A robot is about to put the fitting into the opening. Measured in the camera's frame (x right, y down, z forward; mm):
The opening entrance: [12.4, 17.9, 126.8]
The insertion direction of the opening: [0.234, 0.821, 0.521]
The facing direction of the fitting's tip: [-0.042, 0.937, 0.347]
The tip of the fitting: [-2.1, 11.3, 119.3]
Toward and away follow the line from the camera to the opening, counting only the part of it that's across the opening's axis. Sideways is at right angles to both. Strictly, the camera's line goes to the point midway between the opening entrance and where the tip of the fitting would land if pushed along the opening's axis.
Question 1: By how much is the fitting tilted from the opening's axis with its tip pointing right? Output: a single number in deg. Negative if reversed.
-17

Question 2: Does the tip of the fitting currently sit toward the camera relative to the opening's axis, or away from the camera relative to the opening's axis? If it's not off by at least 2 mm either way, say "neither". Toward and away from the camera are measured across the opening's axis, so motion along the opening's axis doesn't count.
neither

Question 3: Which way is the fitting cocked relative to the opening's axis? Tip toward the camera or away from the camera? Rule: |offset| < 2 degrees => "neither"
toward

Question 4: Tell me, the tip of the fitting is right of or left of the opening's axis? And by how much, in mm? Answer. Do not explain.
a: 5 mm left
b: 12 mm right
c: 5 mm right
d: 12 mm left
d
